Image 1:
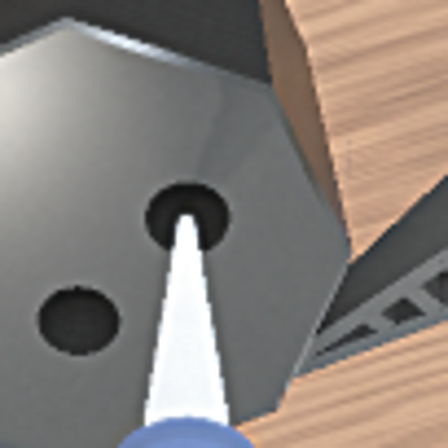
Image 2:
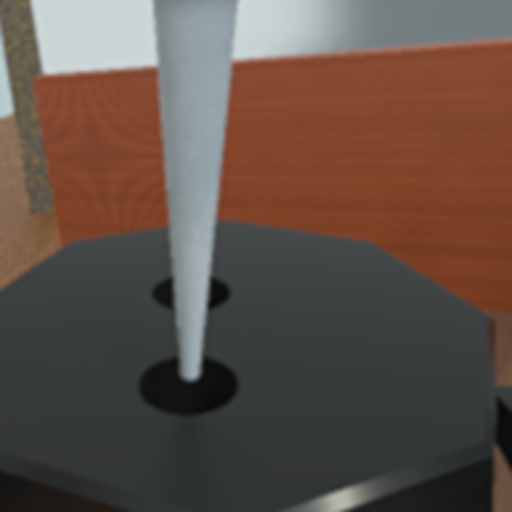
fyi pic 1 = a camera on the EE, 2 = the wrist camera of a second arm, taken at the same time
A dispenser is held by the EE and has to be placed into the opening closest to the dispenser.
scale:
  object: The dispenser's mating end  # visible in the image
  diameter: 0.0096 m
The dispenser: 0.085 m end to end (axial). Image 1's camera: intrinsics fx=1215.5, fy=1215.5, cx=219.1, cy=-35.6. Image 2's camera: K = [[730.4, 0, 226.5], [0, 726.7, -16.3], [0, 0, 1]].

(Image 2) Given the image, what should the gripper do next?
It's lined up and straight, so slide it straight in.
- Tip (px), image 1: (186, 223)
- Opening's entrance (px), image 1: (187, 218)
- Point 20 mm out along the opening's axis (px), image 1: (188, 313)
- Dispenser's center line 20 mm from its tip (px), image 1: (186, 319)
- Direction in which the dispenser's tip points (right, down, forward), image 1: [-0.03, -0.35, 0.94]
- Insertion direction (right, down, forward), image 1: [-0.03, -0.35, 0.94]
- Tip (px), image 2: (189, 374)
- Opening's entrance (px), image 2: (188, 383)
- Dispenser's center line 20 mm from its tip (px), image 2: (192, 196)
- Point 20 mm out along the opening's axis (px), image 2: (191, 205)
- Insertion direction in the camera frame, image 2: [-0.01, 1.00, 0.05]
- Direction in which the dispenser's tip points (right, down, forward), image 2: [-0.02, 1.00, 0.05]
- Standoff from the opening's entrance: 1.0 mm
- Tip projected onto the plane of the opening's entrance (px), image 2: (189, 383)
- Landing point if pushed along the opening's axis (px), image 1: (186, 218)

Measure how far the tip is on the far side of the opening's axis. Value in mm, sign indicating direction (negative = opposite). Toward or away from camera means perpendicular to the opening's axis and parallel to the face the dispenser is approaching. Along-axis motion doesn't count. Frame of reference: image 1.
0.0
